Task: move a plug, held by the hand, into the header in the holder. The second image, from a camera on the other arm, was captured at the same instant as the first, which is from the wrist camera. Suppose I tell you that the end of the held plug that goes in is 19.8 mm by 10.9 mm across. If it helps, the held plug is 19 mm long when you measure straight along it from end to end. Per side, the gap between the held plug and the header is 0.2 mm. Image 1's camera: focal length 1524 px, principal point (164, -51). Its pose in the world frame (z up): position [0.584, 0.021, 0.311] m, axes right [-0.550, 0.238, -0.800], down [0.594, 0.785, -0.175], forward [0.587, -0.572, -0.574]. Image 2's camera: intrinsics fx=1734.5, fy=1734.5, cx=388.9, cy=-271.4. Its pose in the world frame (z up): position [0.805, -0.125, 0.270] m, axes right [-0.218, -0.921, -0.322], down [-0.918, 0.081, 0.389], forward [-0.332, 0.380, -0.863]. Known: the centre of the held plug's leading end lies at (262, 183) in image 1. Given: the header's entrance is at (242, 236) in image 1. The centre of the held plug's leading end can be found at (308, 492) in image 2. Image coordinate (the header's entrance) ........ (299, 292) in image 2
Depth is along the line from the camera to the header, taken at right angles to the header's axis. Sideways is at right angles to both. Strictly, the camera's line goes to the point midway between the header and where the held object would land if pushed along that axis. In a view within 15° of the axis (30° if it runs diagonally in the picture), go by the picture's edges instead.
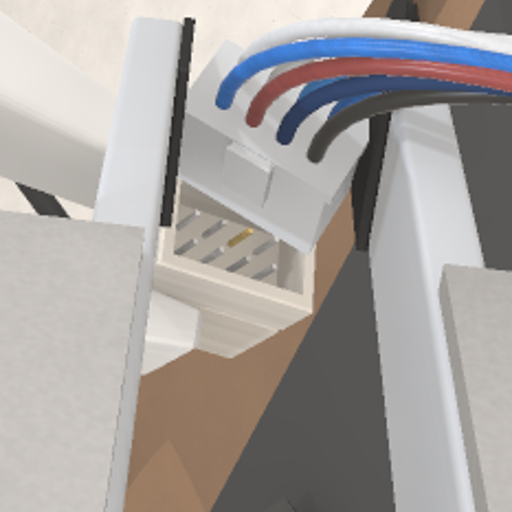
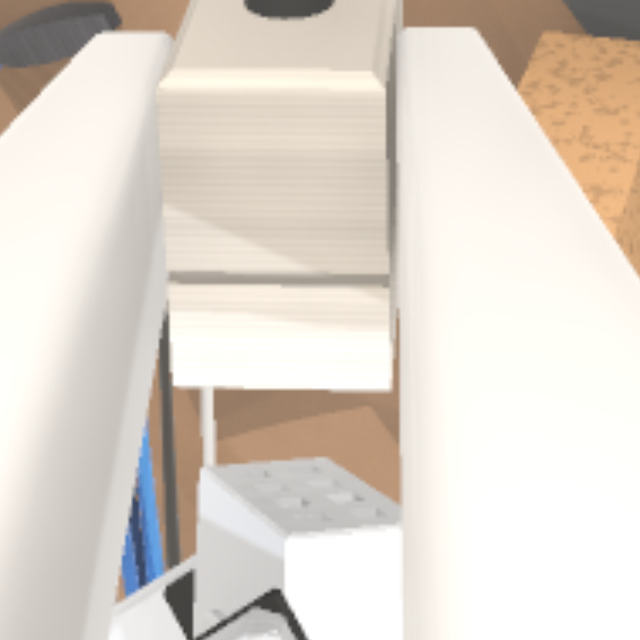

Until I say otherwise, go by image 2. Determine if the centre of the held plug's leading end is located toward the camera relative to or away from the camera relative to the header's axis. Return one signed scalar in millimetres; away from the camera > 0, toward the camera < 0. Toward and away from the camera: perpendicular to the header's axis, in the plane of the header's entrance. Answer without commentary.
-5.1
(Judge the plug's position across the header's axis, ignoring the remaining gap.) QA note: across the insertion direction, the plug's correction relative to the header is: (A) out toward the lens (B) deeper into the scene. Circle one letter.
B
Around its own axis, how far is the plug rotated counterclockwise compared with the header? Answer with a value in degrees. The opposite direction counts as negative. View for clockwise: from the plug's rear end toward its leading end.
-26.4
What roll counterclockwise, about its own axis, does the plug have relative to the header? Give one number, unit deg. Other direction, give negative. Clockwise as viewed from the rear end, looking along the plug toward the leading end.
-26.4
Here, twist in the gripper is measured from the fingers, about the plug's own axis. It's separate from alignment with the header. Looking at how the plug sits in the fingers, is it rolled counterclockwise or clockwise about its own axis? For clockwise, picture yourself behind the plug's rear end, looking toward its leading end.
clockwise
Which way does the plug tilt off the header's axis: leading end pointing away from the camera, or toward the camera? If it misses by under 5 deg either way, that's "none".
away
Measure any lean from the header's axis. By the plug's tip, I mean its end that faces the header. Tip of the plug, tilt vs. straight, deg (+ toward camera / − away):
-24.7°
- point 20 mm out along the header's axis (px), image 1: (320, 183)
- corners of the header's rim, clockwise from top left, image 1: (181, 177), (306, 219), (302, 295), (173, 253)
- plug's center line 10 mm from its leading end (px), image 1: (270, 148)
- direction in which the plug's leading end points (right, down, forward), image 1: [-0.05, 0.56, 0.83]
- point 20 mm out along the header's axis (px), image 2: (307, 515)
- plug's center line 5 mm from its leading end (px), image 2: (306, 563)
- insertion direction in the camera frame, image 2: [-0.02, -0.96, -0.26]
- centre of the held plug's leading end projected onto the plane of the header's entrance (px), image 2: (303, 332)
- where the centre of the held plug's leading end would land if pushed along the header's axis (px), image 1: (210, 220)
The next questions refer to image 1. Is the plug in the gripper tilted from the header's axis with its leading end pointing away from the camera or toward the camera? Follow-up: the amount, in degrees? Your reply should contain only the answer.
18.8 deg away
